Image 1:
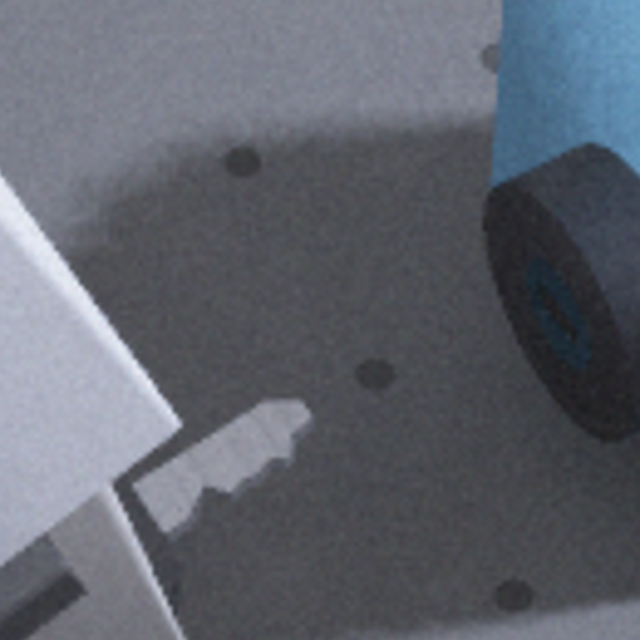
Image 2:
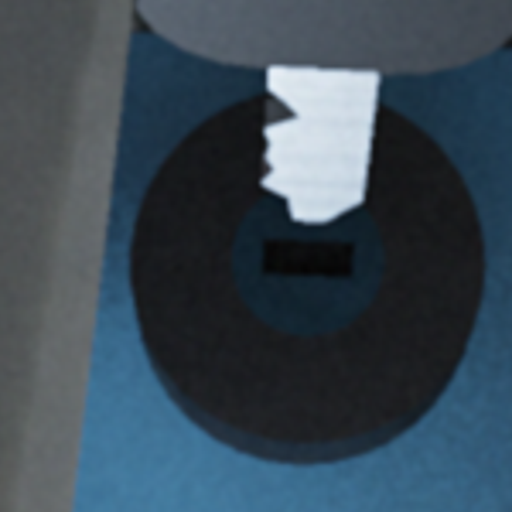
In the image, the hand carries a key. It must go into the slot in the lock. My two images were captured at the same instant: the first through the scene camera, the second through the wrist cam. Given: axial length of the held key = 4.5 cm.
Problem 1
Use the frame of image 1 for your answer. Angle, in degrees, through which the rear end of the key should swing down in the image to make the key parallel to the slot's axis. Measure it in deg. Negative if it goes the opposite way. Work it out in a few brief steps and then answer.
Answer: Tip at (309, 414)
20 mm back along its center line: (150, 514)
If it were straight, that would be at (146, 493)
The difference has a component of 20.7 px down in the image
At about 9.48 px/mm, that's 20.7 / 9.48 = 2.2 mm
Its rear end leans asin(2.2 / 20) = 6° that way, so its tip points up in the image
Final answer: -6
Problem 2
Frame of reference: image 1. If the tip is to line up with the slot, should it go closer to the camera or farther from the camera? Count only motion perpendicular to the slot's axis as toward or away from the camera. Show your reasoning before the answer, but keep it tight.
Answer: Image 1: tip at (309, 414), slot at (557, 313)
Image 2: tip at (309, 204), slot at (308, 258)
Let g be the gap along the axis, d the offset away from image 1's camera, and s the offset downward in image 1
s ≈ -1.9 mm
In image 1 it looks 28.1 mm out along the axis: 0.94 g + 0.34 d = 28.1
In image 2 it looks 3.8 mm out along the axis: 0.25 g + 0.85 d + 0.47 s = 3.8
Solving: g = 31.2 mm, d = -3.7 mm
Final answer: Farther
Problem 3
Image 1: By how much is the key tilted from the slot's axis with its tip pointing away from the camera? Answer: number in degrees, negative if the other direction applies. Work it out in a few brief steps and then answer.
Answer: If it were straight, the key would be seen about 72° from end-on
It's seen about 85° from end-on
Its rear end leans 85 - 72 = 13° farther from the camera, so its tip points closer to the camera
Final answer: -13
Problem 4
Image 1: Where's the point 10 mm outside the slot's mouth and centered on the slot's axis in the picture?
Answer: (478, 352)
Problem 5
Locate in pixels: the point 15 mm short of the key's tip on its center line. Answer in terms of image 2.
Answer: (320, 90)
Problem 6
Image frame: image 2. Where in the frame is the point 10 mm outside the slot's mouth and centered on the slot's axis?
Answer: (310, 227)
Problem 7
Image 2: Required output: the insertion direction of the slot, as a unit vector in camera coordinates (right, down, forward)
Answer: [-0.05, 0.47, 0.88]
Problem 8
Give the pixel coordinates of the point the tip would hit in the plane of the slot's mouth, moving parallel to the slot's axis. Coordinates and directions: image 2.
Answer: (302, 306)
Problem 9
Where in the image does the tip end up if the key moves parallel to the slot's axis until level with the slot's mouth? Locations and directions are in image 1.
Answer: (561, 293)
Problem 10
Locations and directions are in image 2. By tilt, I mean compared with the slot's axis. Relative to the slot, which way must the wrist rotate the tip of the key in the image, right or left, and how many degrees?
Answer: Right, 2 degrees
